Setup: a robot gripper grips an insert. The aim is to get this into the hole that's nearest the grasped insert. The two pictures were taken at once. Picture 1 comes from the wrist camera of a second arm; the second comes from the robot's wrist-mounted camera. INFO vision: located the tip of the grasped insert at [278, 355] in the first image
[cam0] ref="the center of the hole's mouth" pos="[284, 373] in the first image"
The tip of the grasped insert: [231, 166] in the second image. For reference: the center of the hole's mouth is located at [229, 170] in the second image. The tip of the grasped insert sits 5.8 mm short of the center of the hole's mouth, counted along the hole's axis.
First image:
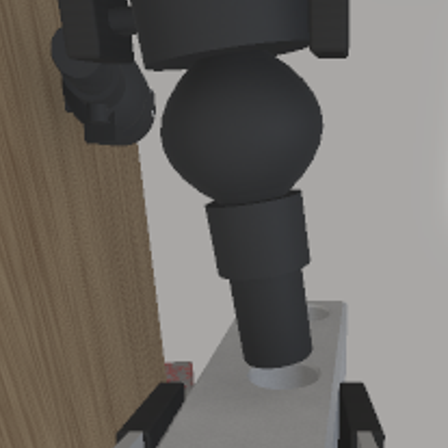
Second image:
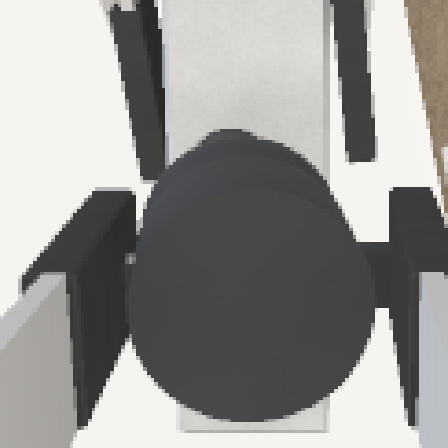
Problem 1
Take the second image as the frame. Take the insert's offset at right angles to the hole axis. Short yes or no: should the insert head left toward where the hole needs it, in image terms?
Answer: Yes

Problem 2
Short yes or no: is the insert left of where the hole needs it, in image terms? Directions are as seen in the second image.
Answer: No

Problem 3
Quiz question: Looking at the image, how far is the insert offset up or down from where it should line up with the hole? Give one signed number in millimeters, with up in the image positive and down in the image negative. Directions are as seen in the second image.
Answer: +2 mm

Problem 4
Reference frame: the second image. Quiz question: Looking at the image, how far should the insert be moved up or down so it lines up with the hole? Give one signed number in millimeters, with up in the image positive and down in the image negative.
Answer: -2 mm

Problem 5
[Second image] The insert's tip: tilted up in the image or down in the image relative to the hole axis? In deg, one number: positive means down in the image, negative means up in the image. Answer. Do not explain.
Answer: -0.3

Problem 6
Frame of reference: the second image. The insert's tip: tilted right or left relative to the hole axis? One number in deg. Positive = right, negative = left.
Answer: -6.9
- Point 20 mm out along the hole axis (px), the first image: [281, 296]
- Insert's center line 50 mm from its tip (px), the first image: [242, 133]
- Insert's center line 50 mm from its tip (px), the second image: [241, 235]
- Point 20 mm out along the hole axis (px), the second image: [221, 193]
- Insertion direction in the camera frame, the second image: [0.02, -0.27, 0.96]
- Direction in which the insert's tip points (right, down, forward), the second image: [-0.10, -0.27, 0.96]
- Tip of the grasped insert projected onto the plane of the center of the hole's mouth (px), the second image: [233, 160]
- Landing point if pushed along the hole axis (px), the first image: [279, 377]
